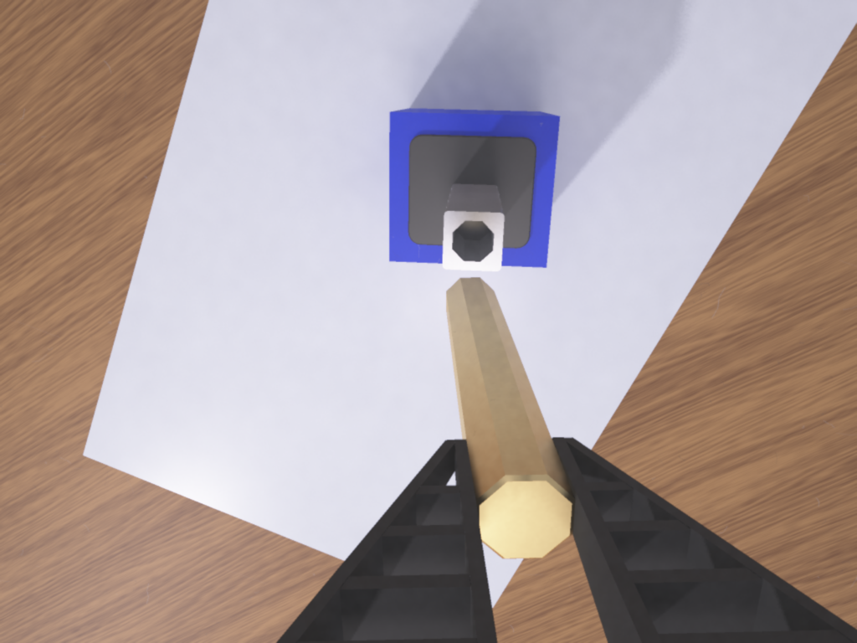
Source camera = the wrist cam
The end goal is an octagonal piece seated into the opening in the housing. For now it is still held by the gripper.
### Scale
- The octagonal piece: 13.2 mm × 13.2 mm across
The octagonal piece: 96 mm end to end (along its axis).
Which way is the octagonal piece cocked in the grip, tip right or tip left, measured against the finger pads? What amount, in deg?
0°

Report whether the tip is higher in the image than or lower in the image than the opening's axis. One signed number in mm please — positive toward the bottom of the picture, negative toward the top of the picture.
7.9

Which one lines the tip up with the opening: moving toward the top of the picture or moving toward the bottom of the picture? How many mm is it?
7.9 mm up

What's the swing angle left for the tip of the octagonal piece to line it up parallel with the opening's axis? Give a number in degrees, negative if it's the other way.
-5
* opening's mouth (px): [472, 241]
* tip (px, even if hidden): [469, 299]
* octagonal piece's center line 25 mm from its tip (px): [477, 331]
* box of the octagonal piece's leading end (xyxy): [447, 278, 491, 320]
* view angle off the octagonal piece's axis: 18°
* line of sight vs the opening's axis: 12°
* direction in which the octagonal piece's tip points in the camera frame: [-0.01, -0.33, 0.94]

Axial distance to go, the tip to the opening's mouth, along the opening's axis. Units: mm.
Can't tell exactly from nearly end-on: roughly 21 to 43 mm. A look from the side would help.
